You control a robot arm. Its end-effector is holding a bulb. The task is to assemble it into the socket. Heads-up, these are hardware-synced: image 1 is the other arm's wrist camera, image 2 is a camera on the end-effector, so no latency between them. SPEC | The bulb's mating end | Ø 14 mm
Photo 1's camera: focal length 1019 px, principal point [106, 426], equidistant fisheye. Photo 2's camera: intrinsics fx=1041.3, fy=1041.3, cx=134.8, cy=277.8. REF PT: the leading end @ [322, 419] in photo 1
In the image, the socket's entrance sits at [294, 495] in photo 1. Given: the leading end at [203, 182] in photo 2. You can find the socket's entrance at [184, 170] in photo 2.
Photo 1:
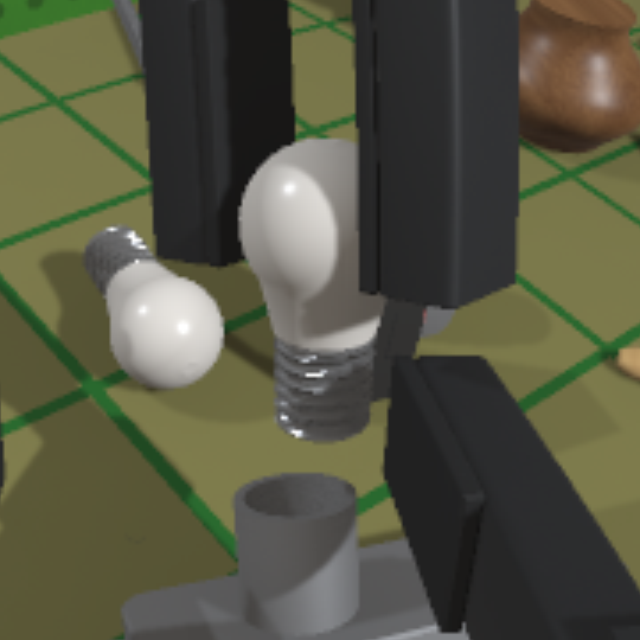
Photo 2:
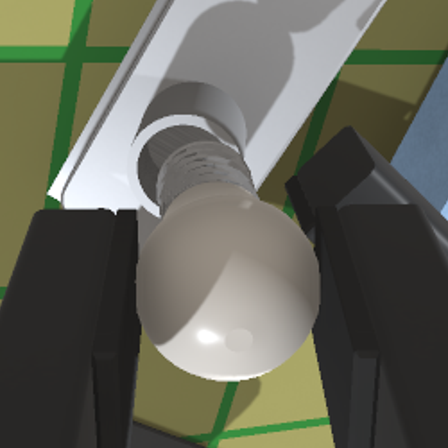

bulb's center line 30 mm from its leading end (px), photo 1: [326, 214]
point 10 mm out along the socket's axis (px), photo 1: [291, 430]
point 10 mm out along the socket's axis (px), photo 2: [178, 194]
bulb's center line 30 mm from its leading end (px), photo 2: [228, 293]
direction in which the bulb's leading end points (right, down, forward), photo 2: [-0.04, -0.52, 0.85]
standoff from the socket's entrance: 11.5 mm
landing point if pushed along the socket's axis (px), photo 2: [208, 155]
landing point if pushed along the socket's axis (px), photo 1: [325, 495]
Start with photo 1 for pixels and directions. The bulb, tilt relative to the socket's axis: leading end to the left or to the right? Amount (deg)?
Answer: left, 4.0 degrees
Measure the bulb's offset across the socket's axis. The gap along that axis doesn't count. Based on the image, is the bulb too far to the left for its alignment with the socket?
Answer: No
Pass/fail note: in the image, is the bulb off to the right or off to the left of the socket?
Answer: Off to the right
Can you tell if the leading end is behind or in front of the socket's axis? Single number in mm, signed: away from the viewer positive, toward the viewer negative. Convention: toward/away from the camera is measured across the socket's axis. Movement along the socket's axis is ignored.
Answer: -0.4
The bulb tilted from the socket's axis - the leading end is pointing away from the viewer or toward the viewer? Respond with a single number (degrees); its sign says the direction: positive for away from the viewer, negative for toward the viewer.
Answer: 10.3
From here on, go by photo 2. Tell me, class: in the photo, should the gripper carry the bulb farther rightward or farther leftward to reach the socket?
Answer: It should carry it farther leftward.
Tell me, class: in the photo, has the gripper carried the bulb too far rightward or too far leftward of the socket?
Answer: It has carried it too far rightward.
